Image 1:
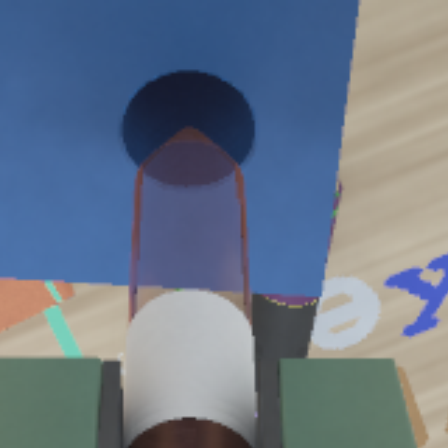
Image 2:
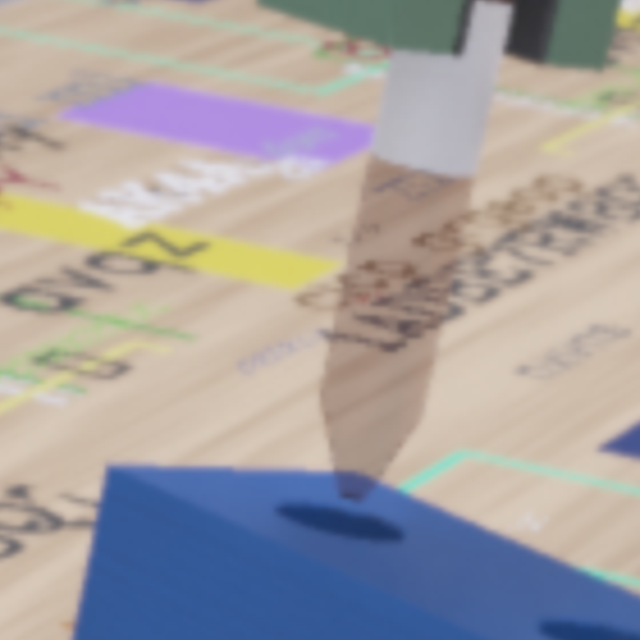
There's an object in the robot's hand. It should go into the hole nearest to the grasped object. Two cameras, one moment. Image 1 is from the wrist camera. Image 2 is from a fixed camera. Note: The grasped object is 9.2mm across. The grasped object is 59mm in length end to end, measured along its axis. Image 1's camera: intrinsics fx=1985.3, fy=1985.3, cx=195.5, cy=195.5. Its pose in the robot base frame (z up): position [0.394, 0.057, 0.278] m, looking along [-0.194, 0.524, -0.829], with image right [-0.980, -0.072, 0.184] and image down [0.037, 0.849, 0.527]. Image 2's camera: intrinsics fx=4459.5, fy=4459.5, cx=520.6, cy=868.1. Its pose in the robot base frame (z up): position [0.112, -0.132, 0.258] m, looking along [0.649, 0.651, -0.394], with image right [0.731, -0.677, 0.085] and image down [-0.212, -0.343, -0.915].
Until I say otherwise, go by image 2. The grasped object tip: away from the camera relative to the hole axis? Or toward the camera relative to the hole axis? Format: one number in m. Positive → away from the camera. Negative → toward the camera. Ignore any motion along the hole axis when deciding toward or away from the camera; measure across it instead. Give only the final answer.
-0.0005
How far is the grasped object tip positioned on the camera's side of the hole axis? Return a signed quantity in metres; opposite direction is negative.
0.0005
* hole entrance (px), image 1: (188, 132)
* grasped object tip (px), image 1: (189, 139)
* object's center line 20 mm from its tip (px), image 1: (189, 268)
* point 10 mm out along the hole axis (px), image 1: (188, 192)
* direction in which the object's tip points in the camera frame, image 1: [0.00, -0.53, 0.85]
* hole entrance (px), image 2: (341, 520)
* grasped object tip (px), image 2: (351, 496)
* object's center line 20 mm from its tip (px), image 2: (399, 273)
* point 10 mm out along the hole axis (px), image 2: (364, 410)
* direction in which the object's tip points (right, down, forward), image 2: [-0.22, 0.94, 0.27]
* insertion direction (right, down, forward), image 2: [-0.22, 0.94, 0.27]
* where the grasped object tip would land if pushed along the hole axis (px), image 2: (345, 523)
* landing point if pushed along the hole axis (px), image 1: (189, 125)
